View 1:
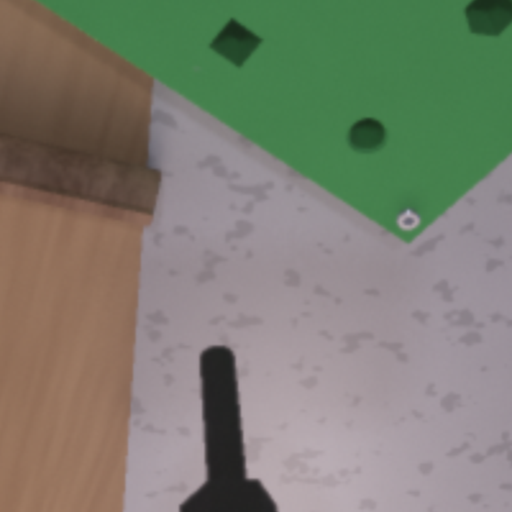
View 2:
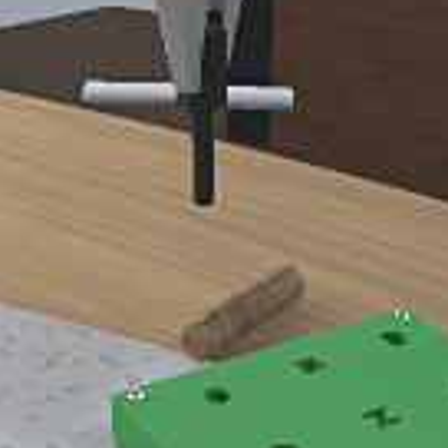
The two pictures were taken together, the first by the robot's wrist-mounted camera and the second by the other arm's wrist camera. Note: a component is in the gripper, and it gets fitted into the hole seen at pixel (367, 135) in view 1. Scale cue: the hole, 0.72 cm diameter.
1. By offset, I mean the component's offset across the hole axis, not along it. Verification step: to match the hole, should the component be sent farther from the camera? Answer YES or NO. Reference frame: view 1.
NO
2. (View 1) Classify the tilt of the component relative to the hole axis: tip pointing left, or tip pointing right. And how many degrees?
left, 5 degrees
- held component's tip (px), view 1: (216, 355)
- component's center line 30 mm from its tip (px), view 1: (228, 504)
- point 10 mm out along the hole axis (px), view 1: (372, 164)
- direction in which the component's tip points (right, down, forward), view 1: [-0.09, -0.62, 0.78]
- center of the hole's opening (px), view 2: (217, 394)
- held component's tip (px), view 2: (204, 203)
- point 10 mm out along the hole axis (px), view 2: (218, 364)
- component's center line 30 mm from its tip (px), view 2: (201, 105)
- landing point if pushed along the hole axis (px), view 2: (202, 339)
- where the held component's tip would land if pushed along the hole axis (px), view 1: (224, 198)
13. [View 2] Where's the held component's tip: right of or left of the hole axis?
left
